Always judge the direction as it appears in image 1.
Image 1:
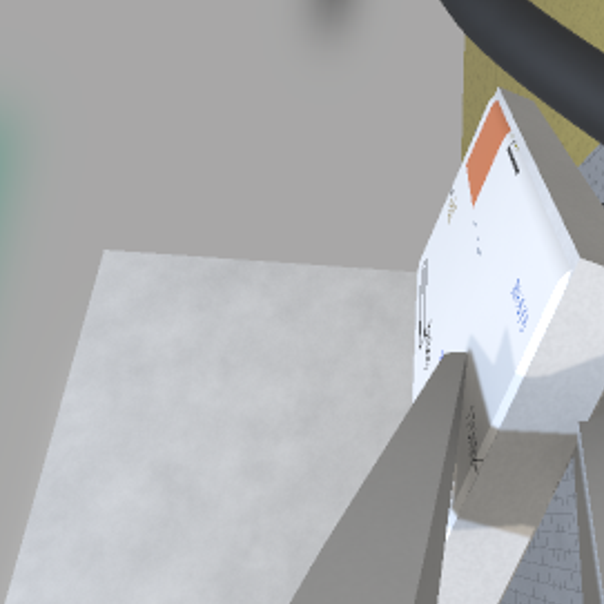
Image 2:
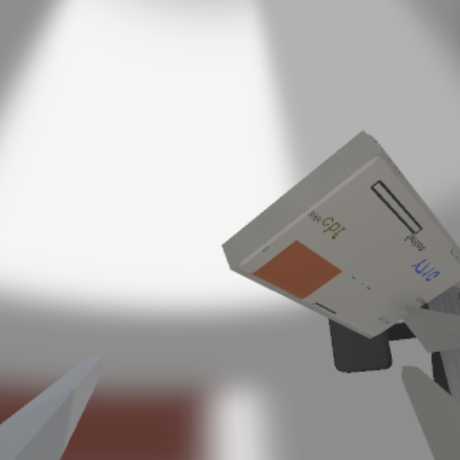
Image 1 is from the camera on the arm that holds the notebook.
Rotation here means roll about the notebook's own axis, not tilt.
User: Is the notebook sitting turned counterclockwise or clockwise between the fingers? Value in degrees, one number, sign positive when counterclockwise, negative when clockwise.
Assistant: -22

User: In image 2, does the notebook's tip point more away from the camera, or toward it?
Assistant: toward
